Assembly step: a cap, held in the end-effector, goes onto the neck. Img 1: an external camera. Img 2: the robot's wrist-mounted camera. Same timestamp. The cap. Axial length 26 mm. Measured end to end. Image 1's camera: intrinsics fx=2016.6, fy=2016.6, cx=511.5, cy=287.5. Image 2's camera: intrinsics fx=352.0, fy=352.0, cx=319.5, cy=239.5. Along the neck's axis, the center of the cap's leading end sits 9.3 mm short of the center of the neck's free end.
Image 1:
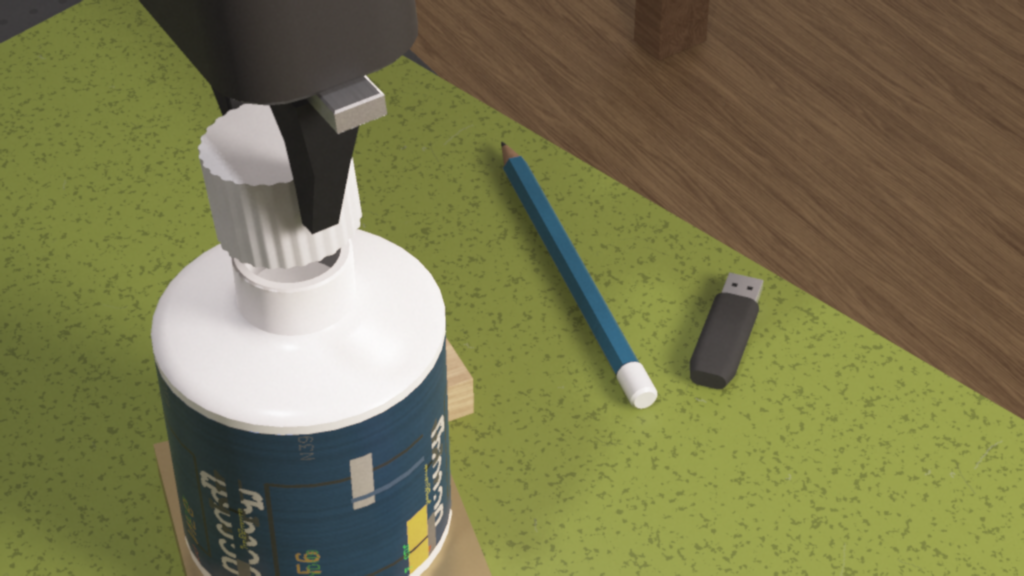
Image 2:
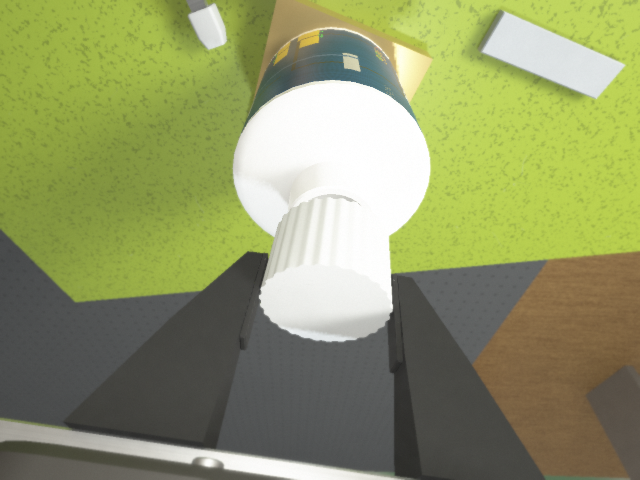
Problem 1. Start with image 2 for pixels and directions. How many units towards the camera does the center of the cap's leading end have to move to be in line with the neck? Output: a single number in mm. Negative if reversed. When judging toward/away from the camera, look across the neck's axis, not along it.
-0.1

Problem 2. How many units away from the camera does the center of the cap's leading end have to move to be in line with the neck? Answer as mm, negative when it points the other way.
0.1

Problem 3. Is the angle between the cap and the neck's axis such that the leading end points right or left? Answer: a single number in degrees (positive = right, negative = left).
5

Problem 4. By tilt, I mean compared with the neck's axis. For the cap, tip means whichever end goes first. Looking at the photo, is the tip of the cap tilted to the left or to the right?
To the right.

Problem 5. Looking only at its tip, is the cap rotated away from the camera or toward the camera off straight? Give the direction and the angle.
Toward the camera, 2°

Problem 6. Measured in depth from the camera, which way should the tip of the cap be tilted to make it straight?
Away from the camera

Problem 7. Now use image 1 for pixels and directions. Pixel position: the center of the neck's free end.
(291, 249)

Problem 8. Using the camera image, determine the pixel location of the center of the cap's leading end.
(289, 222)

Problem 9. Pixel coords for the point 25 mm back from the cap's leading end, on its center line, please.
(274, 144)

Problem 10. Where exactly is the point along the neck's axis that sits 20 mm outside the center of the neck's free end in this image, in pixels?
(285, 190)

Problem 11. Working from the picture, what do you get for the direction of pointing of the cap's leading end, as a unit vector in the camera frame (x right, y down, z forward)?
[0.08, 0.76, 0.64]

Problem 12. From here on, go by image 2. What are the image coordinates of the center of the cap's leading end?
(331, 241)

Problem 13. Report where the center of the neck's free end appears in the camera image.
(331, 224)

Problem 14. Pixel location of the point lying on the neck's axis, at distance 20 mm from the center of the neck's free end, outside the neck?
(331, 265)

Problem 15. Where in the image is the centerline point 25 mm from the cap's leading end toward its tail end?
(325, 303)

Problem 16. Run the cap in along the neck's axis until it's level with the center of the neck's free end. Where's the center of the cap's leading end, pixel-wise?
(331, 223)

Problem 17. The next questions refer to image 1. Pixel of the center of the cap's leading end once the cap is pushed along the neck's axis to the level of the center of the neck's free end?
(291, 249)
